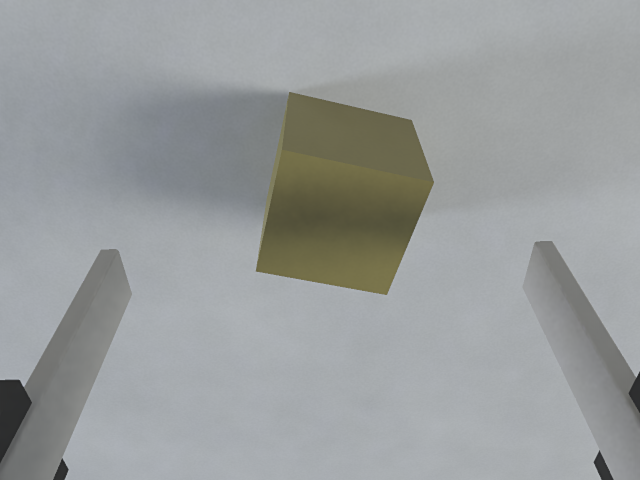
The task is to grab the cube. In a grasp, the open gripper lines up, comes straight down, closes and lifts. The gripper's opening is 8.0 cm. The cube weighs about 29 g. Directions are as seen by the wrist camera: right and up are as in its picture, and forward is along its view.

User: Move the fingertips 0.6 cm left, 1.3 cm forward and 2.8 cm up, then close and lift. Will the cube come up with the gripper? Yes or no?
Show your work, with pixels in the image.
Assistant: Open fingertips: [121, 144] and [477, 136]
Their height above the table: 1.7 cm
Way in: clear.
The fingers overlap it by 1.5 cm from their tips.
Width at the pads: 3.1 cm
Once gripped, the pads press on it head-on.
Weight: about 29 g
Center of mass: [337, 192], 1.4 cm horizontally from the middle of where it's gripped
The pads can hold that.
Answer: Yes
